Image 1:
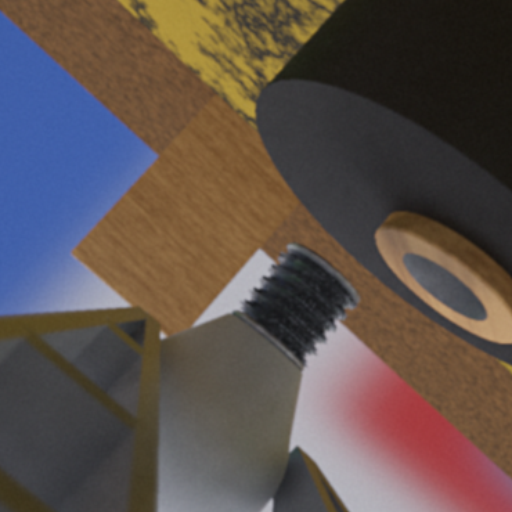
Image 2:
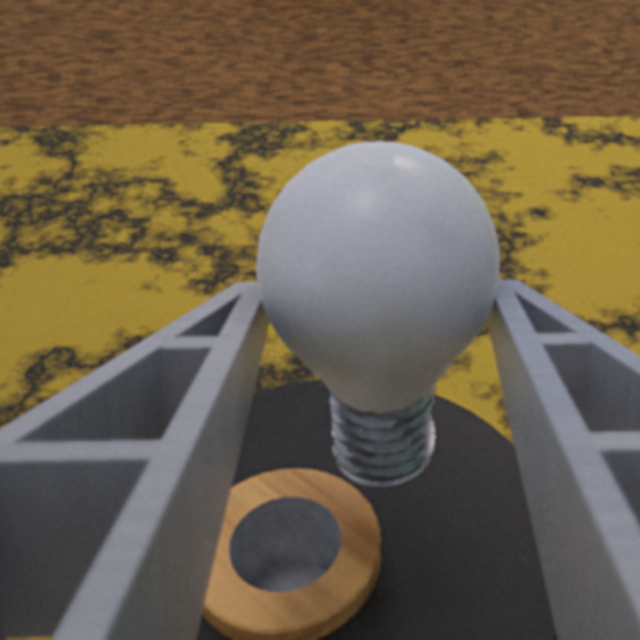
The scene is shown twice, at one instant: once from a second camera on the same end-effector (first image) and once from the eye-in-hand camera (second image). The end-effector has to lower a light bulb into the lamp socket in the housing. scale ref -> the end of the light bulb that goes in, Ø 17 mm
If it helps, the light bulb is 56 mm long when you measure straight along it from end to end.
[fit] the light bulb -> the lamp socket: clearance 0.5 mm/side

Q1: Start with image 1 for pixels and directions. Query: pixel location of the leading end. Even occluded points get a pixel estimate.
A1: (325, 270)
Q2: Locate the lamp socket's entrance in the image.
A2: (444, 287)
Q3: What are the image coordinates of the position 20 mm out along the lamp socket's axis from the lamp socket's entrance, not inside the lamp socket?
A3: (373, 375)
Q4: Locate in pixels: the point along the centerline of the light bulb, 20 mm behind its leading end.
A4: (254, 356)
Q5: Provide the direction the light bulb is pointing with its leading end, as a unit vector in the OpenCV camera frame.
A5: [0.63, -0.76, 0.16]
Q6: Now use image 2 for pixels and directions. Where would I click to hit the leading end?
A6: (383, 451)
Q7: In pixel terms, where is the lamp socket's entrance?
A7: (285, 541)
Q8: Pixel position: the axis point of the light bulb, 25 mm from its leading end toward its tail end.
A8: (381, 332)
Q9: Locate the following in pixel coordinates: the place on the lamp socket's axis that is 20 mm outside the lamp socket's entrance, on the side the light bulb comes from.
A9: (278, 454)
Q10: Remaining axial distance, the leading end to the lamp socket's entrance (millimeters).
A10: 10 mm
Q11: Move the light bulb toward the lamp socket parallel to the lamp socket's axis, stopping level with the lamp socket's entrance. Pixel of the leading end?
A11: (384, 494)
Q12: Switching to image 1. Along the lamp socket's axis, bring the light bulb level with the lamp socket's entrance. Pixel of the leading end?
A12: (361, 228)
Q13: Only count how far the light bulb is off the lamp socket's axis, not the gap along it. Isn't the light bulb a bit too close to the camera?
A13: No
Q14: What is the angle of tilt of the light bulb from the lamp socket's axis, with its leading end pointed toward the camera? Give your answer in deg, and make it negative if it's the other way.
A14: 1
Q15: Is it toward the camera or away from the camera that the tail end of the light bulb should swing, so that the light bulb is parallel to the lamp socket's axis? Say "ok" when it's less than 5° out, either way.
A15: ok
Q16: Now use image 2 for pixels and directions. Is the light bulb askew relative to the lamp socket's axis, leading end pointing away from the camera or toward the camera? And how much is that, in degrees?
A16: Toward, 1°
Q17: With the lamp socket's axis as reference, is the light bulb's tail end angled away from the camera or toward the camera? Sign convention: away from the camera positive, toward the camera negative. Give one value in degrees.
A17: 1
